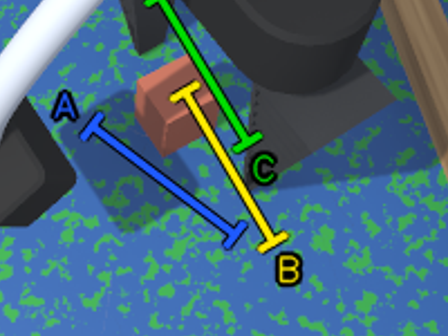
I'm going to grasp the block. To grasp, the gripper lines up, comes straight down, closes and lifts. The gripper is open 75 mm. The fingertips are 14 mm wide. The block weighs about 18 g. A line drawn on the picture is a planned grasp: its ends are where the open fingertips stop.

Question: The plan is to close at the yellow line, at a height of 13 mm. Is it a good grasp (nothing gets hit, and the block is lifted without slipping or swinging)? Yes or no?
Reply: No
